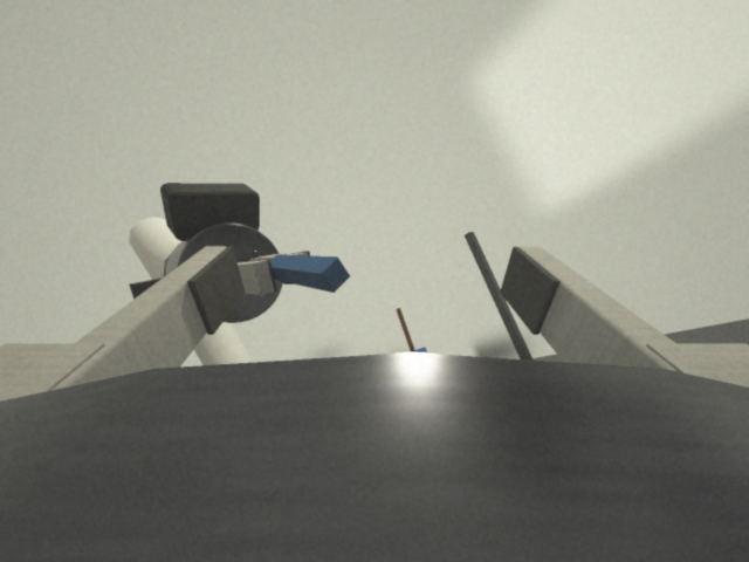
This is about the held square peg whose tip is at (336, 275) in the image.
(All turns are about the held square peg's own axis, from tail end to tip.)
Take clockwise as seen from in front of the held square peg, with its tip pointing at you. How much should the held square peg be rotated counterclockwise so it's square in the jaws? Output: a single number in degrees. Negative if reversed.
-28
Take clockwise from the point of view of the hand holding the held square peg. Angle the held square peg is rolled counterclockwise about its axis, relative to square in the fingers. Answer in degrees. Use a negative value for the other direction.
-28
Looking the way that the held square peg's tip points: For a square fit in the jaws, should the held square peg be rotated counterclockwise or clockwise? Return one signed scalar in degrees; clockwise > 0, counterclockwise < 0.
-28
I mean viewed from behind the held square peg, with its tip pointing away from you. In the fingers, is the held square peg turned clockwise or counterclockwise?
Clockwise
